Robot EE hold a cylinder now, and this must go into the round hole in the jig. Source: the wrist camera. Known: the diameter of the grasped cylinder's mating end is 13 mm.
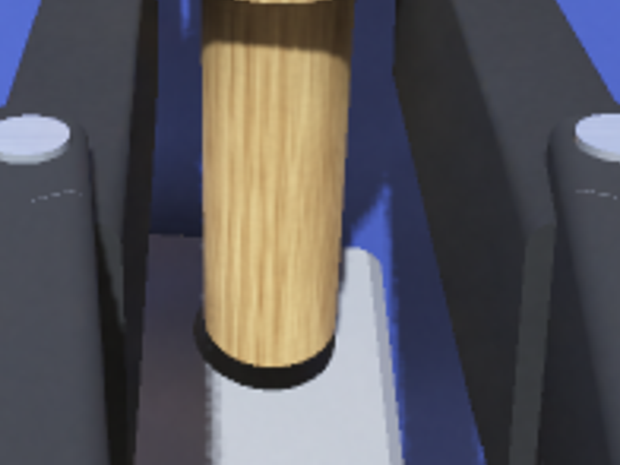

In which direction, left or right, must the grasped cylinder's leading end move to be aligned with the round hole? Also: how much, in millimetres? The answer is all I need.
0.4 mm left

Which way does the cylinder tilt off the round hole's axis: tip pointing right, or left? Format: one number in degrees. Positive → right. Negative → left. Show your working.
Tip at (269, 322)
30 mm back along its center line: (275, 96)
If it were straight, that would be at (307, 95)
The difference has a component of 31.9 px left
At about 11.34 px/mm, that's 31.9 / 11.34 = 2.8 mm
Its tail end leans asin(2.8 / 30) = 5° that way, so its tip points right
Final answer: +5

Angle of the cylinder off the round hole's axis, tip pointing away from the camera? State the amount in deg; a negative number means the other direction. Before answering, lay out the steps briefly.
If it were straight, the cylinder would be seen about 42° from end-on
It's seen about 41° from end-on
Its tail end leans 42 - 41 = 1° towards the camera, so its tip points away from the camera
Final answer: +1

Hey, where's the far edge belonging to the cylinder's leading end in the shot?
(276, 282)

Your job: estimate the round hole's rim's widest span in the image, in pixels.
143

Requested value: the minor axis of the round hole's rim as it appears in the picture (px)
106

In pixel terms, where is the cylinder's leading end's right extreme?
(324, 329)

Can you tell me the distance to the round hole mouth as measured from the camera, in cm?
17.8 cm

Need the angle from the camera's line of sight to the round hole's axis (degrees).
42

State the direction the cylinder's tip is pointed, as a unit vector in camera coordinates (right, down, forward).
[0.04, 0.78, 0.63]

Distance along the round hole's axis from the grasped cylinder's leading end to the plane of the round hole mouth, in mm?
3.4 mm

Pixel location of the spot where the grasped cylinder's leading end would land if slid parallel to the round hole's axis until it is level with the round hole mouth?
(265, 345)
